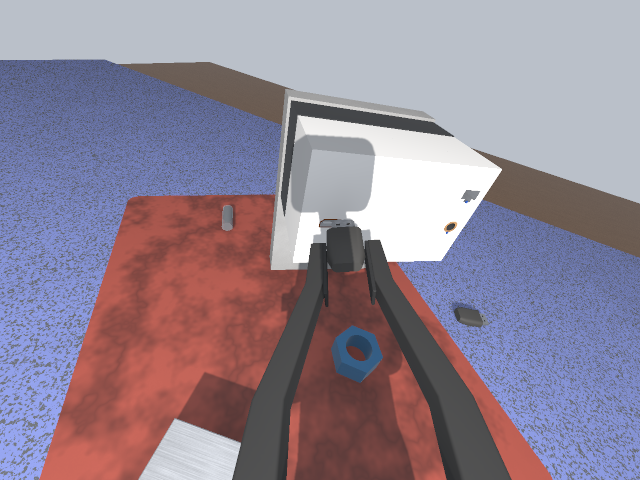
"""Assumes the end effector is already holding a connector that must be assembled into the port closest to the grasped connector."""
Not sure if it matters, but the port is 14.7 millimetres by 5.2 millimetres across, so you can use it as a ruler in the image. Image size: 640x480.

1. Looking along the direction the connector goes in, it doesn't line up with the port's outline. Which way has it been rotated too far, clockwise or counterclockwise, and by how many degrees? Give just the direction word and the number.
counterclockwise 16
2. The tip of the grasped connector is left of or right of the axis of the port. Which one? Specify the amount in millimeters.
right, 6.7 mm
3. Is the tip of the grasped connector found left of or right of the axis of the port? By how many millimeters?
right, 6.7 mm
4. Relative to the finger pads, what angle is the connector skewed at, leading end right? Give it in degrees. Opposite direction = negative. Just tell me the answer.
0
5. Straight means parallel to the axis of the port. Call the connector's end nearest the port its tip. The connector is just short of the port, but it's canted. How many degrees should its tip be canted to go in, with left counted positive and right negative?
+12°
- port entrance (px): (331,223)
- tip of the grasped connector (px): (342,222)
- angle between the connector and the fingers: 0 deg
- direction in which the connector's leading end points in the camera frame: [0.00, -0.72, 0.69]
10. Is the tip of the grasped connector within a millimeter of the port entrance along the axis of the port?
no
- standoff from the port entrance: 5.1 mm
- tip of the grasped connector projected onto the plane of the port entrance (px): (340,217)
